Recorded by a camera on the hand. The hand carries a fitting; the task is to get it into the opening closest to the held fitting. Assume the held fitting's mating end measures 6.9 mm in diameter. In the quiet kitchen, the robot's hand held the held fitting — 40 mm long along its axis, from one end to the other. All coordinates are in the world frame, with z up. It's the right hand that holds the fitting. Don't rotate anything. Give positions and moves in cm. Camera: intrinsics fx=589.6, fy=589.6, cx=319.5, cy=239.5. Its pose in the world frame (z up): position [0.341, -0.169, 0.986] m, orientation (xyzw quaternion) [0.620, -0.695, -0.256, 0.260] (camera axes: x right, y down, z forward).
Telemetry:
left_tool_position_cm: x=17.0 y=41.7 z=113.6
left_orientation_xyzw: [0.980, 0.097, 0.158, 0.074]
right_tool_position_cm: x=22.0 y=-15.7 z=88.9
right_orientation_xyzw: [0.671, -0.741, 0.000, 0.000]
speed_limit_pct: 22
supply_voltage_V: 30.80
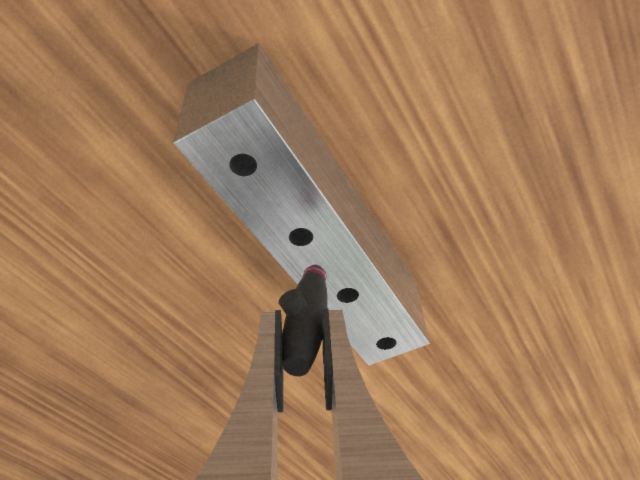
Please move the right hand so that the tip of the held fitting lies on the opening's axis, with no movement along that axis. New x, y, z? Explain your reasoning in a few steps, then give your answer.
Now at x=22.0 y=-15.7 z=88.9
Move by x=0.0 y=0.4 z=0.0
x: 22.0 + 0.0 = 22.0
y: -15.7 + 0.4 = -15.3
z: 88.9 + 0.0 = 88.9
So: x=22.0 y=-15.3 z=88.9
